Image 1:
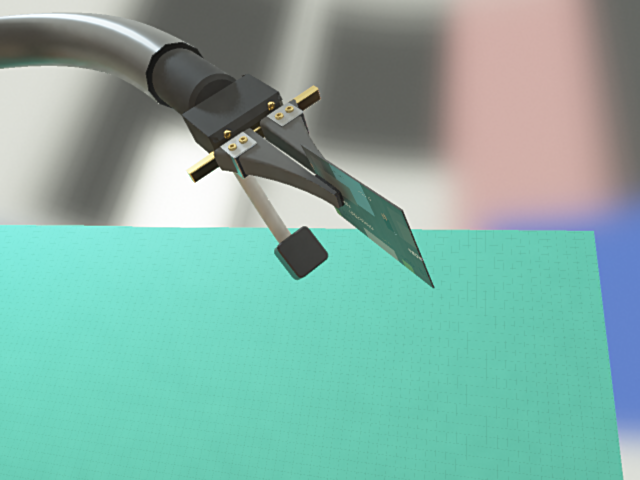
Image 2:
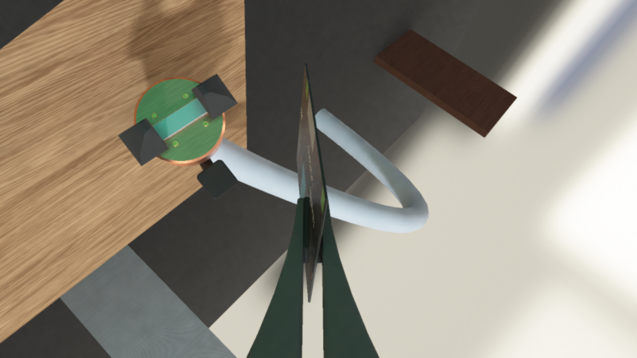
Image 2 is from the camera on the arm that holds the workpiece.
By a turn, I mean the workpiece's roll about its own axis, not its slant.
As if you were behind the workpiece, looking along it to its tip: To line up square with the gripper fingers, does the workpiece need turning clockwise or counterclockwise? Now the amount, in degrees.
6° counterclockwise
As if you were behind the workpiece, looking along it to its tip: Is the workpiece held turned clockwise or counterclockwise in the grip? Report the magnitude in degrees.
6° clockwise
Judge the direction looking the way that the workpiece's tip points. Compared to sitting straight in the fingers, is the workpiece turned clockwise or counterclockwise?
clockwise
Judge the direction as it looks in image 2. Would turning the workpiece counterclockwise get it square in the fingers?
yes
